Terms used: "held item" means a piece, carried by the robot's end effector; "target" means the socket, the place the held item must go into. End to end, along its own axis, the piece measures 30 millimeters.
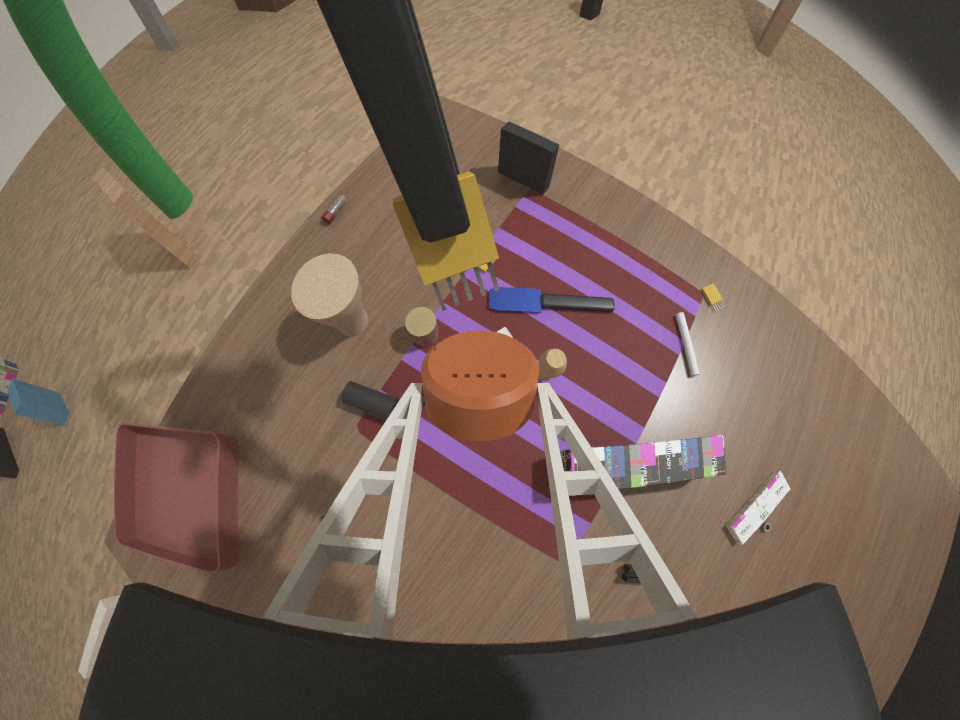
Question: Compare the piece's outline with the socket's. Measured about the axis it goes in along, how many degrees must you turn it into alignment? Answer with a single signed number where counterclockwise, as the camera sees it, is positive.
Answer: -14 degrees

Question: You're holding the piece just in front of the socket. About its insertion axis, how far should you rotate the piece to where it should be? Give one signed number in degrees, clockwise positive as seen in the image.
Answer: +14°

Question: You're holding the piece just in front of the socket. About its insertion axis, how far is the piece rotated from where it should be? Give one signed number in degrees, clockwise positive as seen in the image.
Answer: -14°

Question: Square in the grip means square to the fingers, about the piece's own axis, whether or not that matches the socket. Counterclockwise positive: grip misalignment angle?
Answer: +11°

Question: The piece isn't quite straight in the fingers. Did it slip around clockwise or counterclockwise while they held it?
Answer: It slipped around counterclockwise, 11 degrees.

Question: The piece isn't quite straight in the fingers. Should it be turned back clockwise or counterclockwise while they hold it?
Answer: It should be turned back clockwise, 11 degrees.

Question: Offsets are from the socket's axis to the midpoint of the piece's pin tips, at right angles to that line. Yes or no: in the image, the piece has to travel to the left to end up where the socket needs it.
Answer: No

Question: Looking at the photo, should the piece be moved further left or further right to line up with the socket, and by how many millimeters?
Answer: Further right, 1.9 mm

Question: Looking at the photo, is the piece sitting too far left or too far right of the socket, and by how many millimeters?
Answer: Too far left, 1.9 mm

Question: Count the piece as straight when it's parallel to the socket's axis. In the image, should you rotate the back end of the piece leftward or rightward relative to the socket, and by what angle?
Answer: Rightward, 15°

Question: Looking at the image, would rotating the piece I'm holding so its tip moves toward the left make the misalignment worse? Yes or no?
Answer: No
